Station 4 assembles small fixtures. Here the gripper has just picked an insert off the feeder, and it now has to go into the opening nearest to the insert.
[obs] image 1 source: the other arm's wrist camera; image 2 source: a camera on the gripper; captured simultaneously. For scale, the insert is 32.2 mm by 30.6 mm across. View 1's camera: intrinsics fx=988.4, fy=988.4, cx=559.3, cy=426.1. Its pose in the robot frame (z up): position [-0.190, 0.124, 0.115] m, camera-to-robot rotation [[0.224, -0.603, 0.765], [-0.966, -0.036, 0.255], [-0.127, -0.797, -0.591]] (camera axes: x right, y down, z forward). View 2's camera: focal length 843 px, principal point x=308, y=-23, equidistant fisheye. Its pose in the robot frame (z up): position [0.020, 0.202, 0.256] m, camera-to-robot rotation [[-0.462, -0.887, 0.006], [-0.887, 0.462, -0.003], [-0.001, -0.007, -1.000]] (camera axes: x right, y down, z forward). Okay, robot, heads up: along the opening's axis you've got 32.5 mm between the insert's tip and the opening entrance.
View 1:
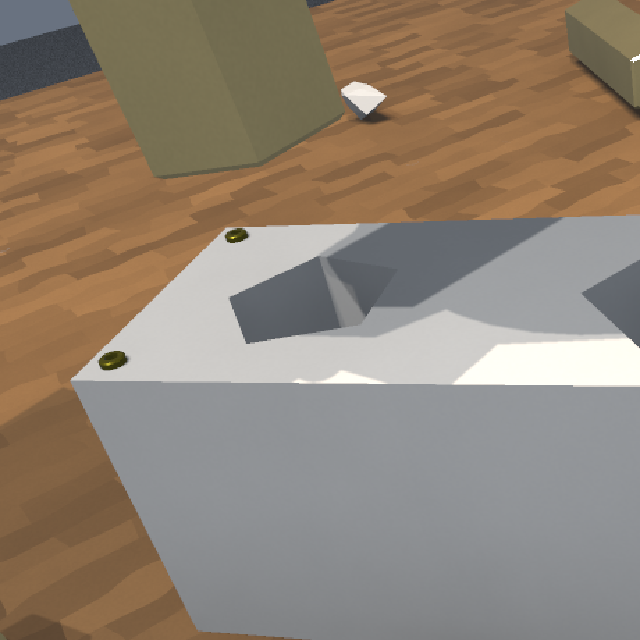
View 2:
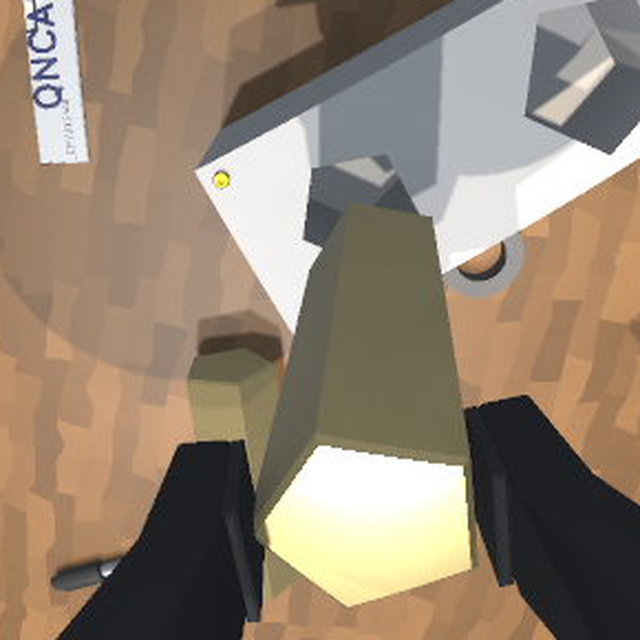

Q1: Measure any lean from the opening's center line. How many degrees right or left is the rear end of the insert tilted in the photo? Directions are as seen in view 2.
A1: 6° left.
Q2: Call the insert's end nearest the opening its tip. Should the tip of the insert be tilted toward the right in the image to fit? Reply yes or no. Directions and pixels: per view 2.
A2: no
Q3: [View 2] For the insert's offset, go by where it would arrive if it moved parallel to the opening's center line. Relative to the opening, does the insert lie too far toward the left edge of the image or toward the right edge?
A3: It lies too far toward the right edge.
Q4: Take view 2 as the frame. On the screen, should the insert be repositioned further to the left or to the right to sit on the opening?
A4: It should be repositioned further to the left.
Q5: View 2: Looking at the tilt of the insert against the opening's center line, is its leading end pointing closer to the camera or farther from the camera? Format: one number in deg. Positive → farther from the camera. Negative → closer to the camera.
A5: -2
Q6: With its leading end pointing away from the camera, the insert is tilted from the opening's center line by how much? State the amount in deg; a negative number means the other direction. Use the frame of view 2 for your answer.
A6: -2
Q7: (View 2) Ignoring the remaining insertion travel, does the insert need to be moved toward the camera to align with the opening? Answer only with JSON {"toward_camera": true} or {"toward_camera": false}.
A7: {"toward_camera": true}
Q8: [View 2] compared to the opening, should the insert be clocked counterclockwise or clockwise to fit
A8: counterclockwise
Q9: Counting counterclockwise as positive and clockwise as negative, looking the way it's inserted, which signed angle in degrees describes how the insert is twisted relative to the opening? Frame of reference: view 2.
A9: -21°
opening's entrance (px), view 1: x=310, y=296
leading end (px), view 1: x=250, y=141
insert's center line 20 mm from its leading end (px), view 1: x=199, y=18
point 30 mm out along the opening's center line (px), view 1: x=263, y=144
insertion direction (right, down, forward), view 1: [0.13, 0.80, 0.59]
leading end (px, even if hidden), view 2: x=379, y=260
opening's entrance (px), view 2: x=358, y=210
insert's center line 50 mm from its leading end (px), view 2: x=377, y=358
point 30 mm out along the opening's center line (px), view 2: x=365, y=242
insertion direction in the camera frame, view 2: [0.00, 0.01, 1.00]
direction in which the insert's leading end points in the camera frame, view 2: [0.09, -0.04, 1.00]
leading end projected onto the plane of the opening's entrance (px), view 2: x=370, y=223
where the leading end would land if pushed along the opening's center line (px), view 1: x=305, y=310
